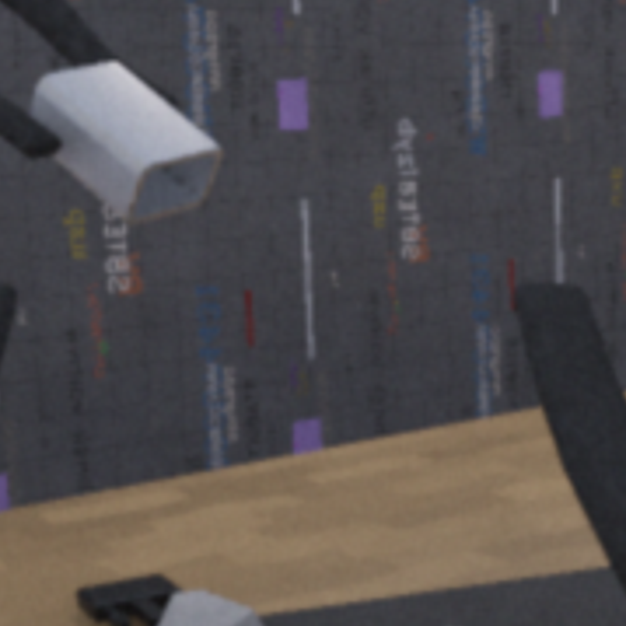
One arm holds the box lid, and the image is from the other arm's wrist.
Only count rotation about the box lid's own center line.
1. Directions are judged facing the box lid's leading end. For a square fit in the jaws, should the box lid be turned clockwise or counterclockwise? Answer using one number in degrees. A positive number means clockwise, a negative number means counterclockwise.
-7
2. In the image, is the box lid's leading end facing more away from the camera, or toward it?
toward
